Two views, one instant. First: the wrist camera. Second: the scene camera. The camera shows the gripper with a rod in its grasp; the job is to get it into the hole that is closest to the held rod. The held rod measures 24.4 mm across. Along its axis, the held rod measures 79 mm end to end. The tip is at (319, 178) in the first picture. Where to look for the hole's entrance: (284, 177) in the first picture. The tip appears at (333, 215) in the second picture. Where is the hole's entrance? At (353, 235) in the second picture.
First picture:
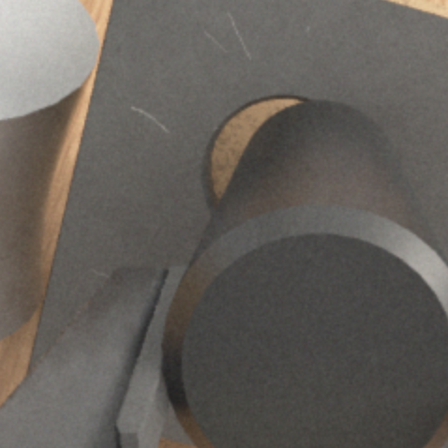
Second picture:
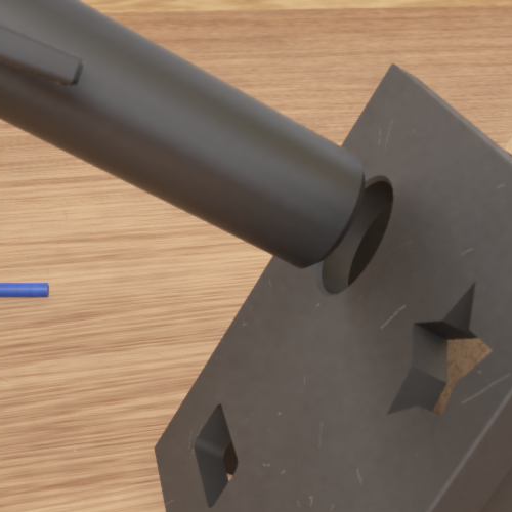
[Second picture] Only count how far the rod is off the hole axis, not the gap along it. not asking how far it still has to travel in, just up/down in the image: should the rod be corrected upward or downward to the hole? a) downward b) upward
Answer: a

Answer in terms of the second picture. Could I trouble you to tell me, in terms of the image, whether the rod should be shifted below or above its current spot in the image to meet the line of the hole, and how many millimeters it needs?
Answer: Below, 1.7 mm

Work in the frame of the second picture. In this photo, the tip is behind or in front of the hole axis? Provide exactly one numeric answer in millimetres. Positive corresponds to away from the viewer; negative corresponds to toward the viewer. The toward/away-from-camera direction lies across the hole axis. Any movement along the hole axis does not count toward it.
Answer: -5.5

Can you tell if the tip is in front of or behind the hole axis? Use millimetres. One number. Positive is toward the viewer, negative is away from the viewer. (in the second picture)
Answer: 5.5
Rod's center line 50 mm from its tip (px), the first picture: (319, 264)
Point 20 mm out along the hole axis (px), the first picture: (279, 202)
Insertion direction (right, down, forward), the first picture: [0.00, -0.23, 0.97]
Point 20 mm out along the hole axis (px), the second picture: (268, 190)
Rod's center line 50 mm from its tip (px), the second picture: (98, 90)
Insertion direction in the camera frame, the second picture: [0.81, 0.41, 0.42]
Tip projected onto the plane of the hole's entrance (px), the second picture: (367, 232)
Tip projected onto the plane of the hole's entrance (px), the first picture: (319, 169)

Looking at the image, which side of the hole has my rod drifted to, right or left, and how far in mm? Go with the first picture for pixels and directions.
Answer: Right, 5.6 mm

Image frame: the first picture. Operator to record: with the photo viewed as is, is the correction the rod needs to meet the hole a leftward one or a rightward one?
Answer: Leftward
